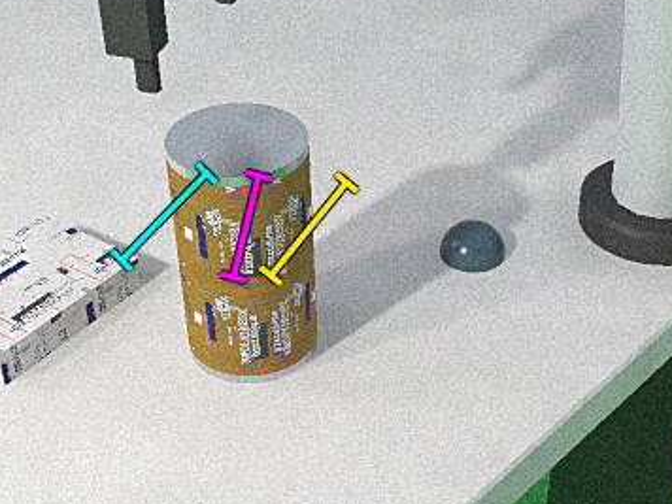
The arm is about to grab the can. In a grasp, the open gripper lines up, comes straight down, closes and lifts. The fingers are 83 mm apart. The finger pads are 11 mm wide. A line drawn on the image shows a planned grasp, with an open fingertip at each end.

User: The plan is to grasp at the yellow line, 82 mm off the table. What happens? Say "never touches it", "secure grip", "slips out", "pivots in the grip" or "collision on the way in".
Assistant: slips out
